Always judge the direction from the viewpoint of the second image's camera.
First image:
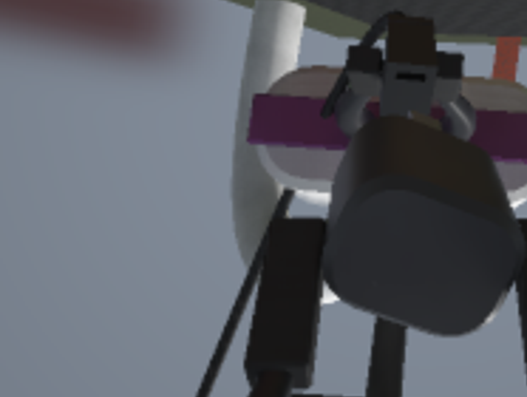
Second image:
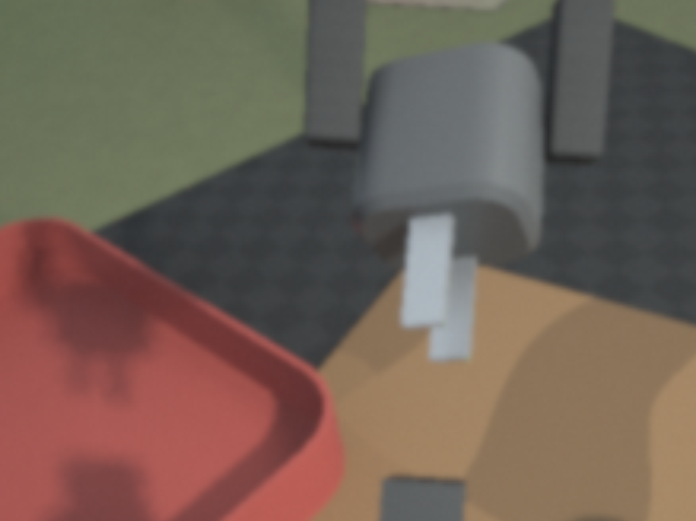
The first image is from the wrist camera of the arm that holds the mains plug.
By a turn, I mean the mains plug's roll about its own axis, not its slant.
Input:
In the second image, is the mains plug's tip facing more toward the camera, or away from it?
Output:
toward
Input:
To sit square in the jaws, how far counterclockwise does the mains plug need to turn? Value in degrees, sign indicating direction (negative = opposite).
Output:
-23
